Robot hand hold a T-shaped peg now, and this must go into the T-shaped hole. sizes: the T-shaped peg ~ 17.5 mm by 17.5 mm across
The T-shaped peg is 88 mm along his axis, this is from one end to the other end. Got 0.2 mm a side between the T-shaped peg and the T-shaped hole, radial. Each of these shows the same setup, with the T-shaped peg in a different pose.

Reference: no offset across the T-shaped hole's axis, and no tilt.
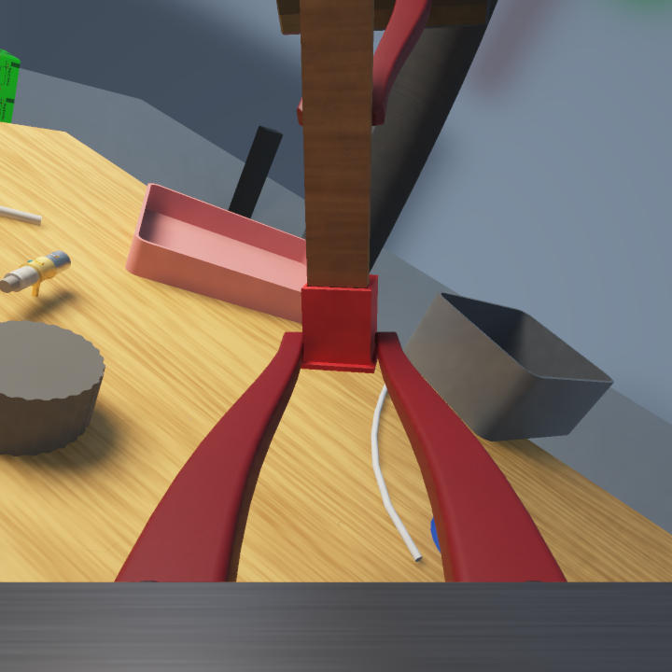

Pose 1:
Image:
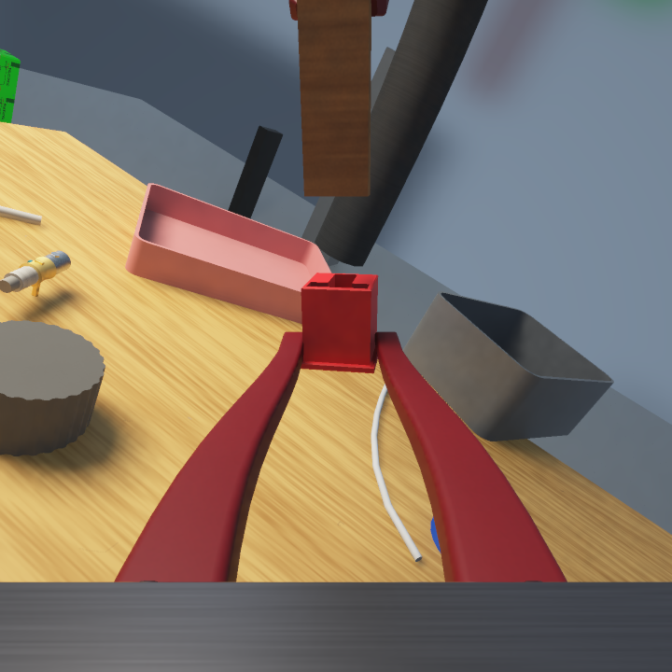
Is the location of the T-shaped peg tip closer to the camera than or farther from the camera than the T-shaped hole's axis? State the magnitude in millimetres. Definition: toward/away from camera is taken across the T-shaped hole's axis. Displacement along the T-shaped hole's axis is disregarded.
0.1 mm farther
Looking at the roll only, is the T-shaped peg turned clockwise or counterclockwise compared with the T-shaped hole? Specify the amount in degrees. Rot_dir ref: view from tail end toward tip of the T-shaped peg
0.0°
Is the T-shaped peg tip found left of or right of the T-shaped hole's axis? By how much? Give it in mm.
0.2 mm left
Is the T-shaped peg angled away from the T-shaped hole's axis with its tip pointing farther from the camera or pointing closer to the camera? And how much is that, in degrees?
0.2° farther
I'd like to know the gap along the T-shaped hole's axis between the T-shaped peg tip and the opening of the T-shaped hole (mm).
25.2

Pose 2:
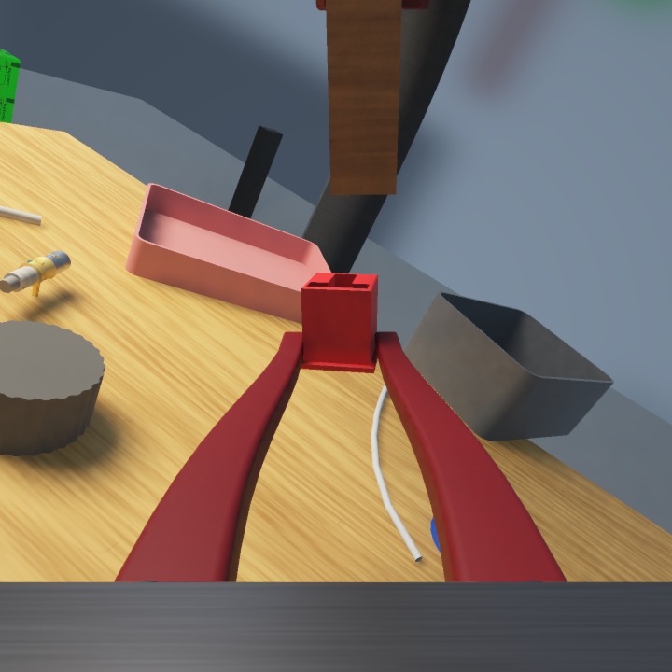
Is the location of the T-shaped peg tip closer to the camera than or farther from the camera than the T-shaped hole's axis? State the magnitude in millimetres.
0.5 mm closer
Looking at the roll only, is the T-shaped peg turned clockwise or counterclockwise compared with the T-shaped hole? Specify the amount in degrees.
5.7° counterclockwise
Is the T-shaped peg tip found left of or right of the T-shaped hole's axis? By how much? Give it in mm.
6.4 mm right
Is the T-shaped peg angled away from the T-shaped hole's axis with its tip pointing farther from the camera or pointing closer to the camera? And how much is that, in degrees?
6.0° farther
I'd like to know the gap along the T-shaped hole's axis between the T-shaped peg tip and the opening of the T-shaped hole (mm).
26.6

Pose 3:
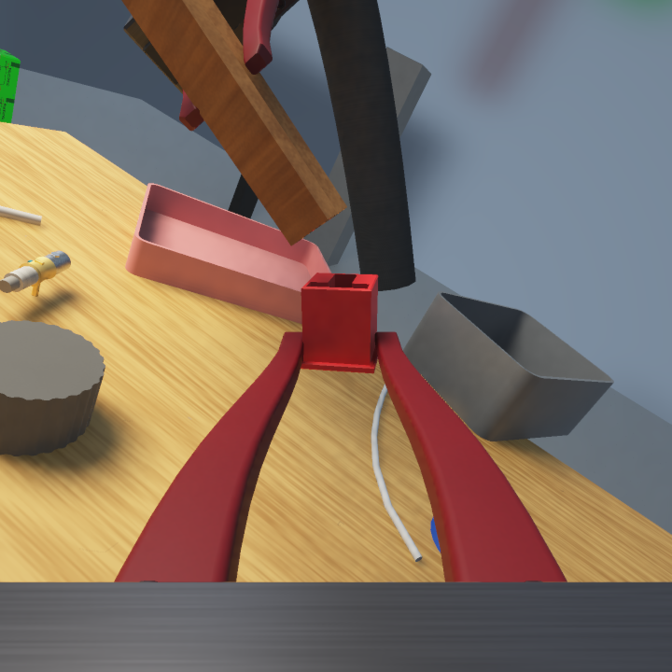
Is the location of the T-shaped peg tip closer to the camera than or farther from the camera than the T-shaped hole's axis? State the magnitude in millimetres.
3.1 mm farther
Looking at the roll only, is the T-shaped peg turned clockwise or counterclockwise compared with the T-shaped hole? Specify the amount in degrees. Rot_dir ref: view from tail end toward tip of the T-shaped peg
27.0° clockwise
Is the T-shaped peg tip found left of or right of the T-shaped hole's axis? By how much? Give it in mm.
4.9 mm left
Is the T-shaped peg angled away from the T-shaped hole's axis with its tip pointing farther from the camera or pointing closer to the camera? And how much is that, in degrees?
7.2° closer
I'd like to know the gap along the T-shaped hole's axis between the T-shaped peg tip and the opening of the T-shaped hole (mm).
17.0

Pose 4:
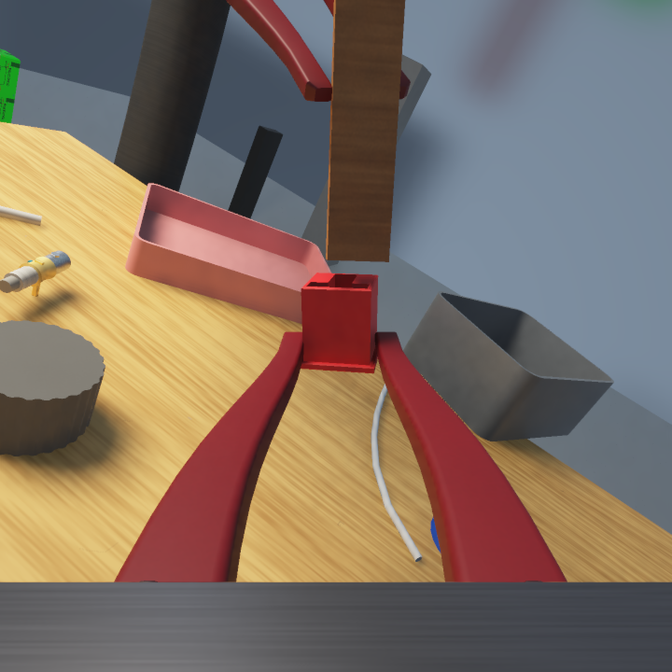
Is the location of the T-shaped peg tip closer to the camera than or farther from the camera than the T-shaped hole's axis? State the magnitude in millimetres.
1.2 mm closer
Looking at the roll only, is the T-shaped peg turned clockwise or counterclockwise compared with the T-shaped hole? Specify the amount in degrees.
15.8° counterclockwise
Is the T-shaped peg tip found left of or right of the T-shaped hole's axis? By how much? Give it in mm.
3.7 mm right
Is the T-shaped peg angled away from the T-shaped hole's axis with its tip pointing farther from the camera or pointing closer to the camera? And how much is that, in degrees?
6.6° closer
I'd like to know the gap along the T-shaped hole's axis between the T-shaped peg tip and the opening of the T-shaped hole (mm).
6.8

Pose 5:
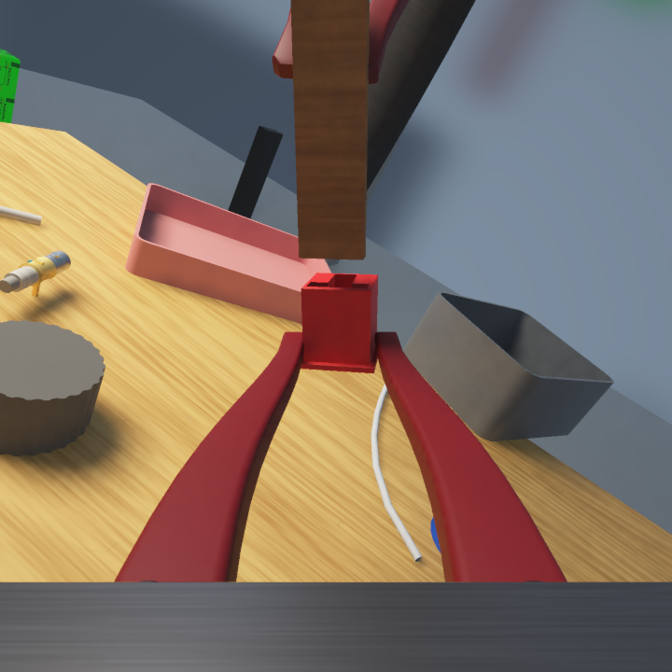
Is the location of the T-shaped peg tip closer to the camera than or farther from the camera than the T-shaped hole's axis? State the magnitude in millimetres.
7.3 mm closer
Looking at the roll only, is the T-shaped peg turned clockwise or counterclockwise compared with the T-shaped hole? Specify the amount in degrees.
0.0°
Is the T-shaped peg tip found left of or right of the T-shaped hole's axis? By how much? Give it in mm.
1.5 mm left
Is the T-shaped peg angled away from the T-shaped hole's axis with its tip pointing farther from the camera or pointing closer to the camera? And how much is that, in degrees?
0.4° farther
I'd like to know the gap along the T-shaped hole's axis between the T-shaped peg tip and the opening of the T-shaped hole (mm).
9.6

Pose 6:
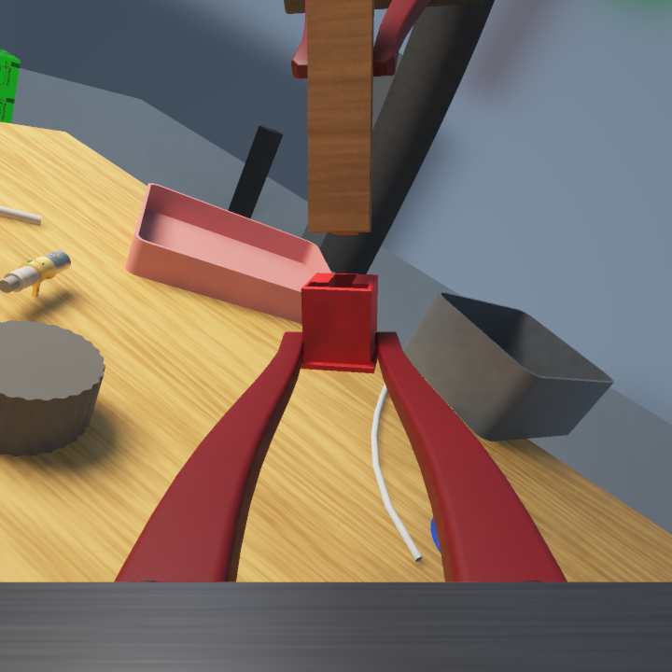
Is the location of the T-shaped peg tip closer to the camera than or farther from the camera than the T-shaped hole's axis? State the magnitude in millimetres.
3.3 mm farther
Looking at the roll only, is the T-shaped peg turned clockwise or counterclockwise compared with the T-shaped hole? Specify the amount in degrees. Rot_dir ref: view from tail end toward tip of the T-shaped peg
0.0°
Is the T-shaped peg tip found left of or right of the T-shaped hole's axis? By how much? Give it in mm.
0.5 mm right
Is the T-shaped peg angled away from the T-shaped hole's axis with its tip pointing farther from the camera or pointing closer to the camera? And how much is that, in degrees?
11.4° closer
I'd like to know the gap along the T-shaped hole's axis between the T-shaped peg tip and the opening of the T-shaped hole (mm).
13.8

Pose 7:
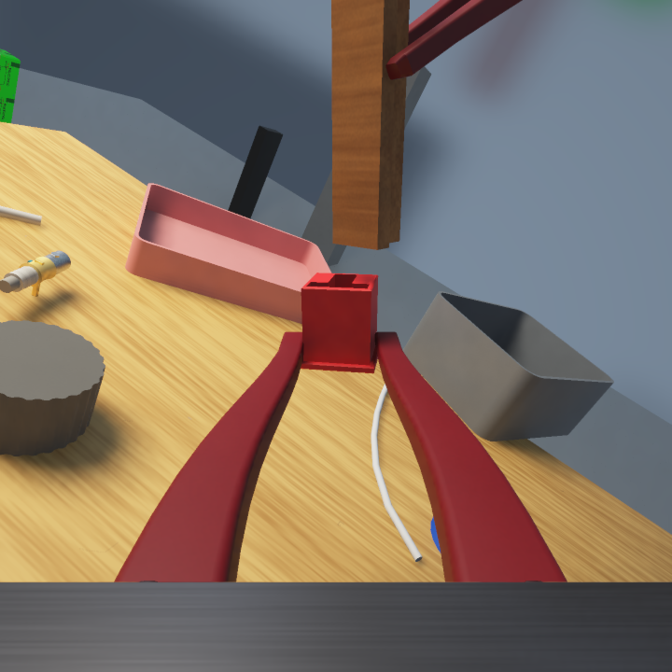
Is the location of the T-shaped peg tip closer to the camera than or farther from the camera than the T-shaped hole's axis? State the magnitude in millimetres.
4.1 mm farther
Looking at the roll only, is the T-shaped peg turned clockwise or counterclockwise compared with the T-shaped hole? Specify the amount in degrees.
33.7° clockwise
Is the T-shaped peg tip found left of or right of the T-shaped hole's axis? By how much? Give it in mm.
9.5 mm right
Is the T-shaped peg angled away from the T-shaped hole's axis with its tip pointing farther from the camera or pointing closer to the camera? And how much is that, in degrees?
0.0°
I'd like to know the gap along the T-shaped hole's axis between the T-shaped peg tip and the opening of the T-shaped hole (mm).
10.7
